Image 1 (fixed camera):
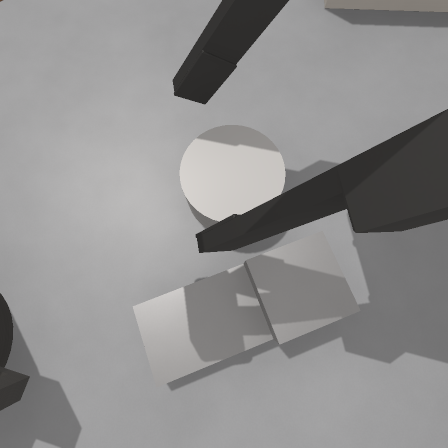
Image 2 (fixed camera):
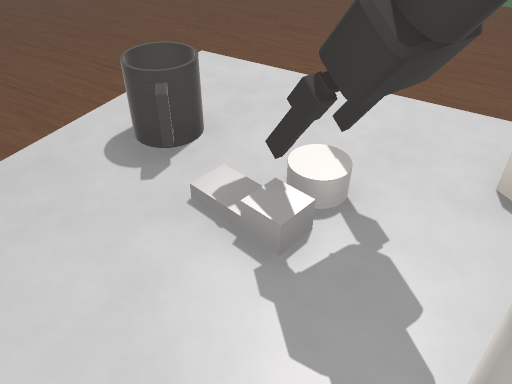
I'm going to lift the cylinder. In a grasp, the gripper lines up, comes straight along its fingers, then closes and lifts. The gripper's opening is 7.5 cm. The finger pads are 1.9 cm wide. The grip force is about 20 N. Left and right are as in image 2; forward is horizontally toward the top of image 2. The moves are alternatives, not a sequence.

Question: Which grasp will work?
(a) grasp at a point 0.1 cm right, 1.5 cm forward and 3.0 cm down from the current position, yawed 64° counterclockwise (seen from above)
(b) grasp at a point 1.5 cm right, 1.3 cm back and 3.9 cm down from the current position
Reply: (b)

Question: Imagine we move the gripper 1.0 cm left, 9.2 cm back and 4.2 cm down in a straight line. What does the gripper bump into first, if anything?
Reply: The stepped steel block

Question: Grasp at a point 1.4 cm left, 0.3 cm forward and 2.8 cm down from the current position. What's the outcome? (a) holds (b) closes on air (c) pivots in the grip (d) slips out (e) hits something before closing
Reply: e
